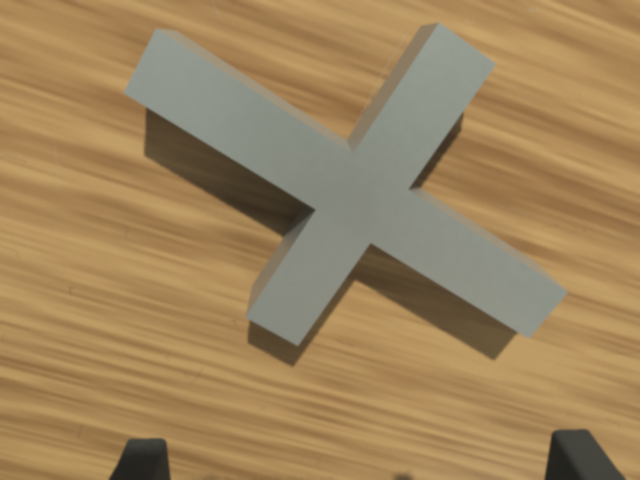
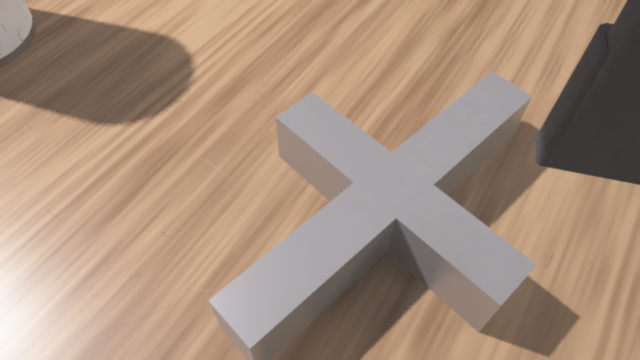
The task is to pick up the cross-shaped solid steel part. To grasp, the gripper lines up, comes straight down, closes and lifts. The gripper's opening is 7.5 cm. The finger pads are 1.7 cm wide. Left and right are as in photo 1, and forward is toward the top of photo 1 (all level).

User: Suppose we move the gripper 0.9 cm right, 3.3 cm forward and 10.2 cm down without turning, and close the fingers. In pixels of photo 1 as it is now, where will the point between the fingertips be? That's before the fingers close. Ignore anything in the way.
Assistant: (361, 189)

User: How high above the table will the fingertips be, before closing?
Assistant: 1.6 cm

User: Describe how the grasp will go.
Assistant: It's held firmly, and lifts cleanly.

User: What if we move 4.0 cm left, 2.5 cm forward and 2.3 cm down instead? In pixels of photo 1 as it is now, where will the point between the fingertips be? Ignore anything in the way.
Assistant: (171, 311)

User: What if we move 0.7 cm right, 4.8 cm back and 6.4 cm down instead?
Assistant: (358, 450)

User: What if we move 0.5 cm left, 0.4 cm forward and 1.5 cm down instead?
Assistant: (330, 411)

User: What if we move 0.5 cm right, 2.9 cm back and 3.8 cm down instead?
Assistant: (361, 456)
